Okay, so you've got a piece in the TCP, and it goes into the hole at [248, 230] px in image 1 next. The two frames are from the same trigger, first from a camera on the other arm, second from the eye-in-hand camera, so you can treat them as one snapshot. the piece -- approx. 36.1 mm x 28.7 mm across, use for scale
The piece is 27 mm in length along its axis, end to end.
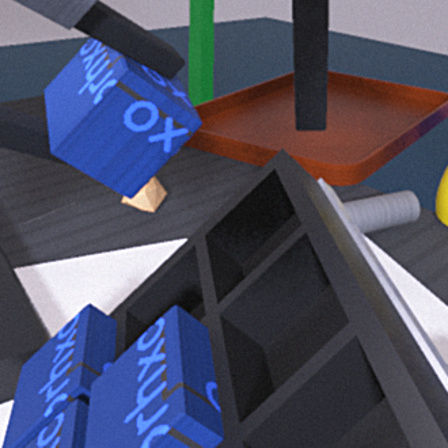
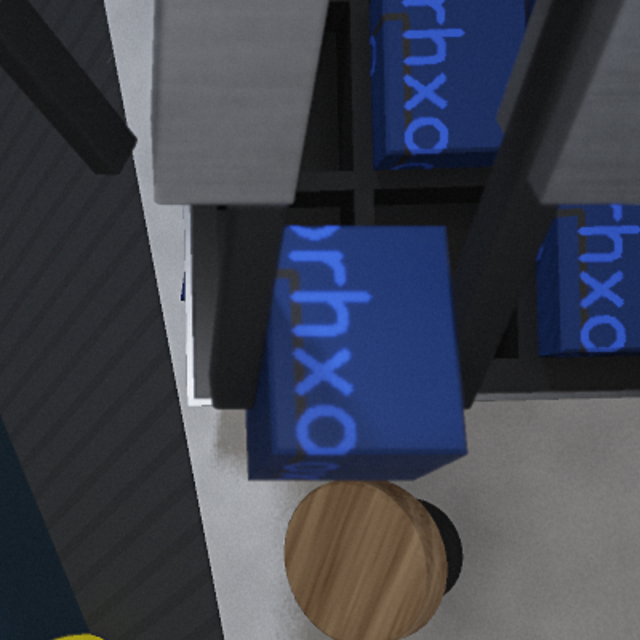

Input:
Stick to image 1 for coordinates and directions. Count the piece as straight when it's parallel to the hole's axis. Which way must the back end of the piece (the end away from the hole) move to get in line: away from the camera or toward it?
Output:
Away from the camera

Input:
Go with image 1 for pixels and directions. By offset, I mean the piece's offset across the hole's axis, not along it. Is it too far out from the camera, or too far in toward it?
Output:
Too far out from the camera, 23 mm.

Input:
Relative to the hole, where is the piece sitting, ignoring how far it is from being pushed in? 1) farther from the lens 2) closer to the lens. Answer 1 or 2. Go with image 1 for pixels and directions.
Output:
1

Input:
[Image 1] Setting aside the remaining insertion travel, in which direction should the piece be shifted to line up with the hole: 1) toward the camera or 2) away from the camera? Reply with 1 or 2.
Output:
1

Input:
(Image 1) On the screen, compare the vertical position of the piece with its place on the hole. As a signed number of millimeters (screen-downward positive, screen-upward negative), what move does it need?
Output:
+4 mm

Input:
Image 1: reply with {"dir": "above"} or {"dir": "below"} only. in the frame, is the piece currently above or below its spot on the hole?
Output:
{"dir": "above"}

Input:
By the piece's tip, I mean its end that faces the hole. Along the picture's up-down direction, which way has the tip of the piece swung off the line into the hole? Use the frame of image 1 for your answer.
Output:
Upward
